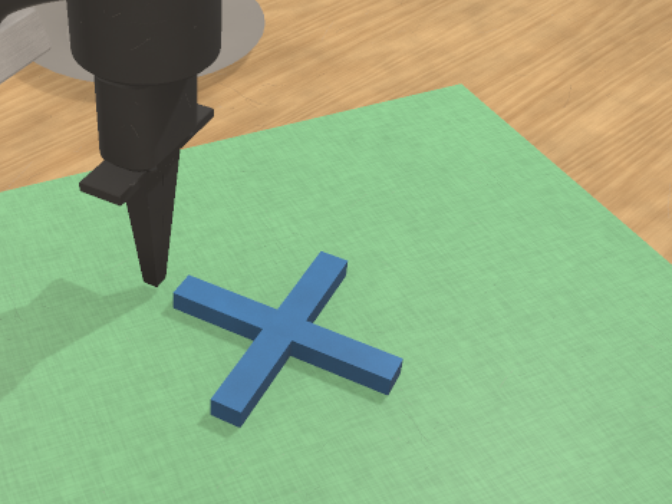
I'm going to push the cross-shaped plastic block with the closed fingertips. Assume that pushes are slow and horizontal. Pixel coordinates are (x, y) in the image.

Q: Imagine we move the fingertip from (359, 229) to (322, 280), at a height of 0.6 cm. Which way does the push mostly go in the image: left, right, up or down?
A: down

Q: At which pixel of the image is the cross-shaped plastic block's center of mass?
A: (283, 332)

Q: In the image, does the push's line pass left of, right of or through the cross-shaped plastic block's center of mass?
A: Through it

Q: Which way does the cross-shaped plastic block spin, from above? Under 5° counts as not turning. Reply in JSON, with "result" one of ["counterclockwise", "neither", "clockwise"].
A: {"result": "neither"}
